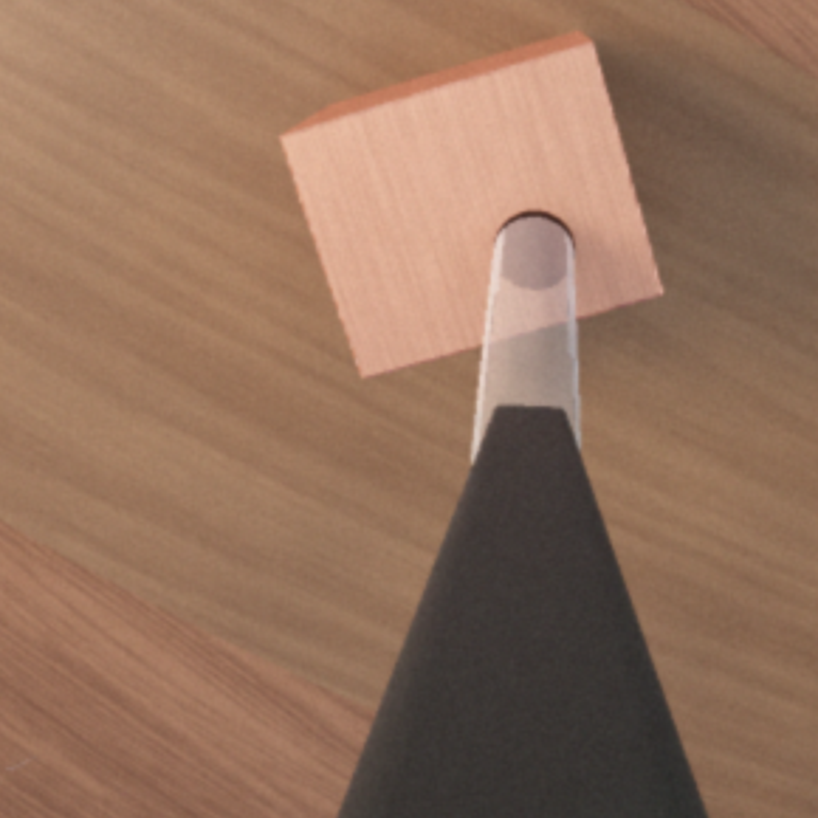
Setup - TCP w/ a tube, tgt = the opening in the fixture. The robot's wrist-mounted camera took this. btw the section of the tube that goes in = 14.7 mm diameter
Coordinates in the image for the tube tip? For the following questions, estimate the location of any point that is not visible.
(533, 251)
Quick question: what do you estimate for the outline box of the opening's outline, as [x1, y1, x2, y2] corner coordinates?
[493, 210, 575, 290]
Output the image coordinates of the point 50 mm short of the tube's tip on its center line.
(528, 399)
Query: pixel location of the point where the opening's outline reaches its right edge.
(575, 250)
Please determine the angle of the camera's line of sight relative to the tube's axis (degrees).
25 deg
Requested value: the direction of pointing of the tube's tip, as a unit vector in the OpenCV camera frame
[-0.02, -0.41, 0.91]
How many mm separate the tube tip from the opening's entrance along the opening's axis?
Unclear from nearly end-on: about 0 to 19 mm. A side view would help.
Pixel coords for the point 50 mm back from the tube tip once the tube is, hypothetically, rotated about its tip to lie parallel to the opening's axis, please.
(535, 334)
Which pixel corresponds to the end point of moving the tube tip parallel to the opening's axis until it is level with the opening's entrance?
(533, 249)
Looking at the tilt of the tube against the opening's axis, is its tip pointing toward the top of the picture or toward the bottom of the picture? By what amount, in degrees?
up, 12 deg
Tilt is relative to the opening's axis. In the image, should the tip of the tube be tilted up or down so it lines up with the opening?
down
